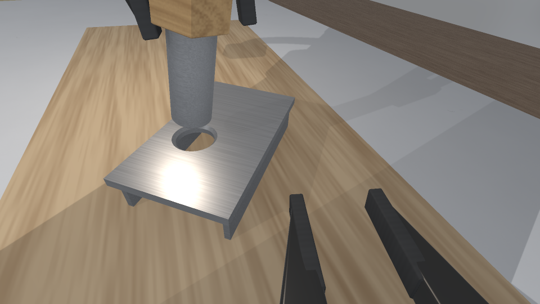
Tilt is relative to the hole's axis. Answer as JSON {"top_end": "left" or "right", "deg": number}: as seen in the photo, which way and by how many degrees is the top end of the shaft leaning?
{"top_end": "right", "deg": 8}
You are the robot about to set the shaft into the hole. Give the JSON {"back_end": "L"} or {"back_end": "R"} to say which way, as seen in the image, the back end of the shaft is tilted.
{"back_end": "R"}
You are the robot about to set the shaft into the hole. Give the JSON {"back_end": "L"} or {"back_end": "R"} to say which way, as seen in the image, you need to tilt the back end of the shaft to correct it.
{"back_end": "L"}
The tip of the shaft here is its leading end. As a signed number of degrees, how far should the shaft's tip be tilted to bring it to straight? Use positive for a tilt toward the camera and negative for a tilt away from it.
+8°
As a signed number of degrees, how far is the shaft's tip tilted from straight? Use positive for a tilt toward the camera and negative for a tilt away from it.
-8°
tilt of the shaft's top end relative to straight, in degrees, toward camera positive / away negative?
+8°
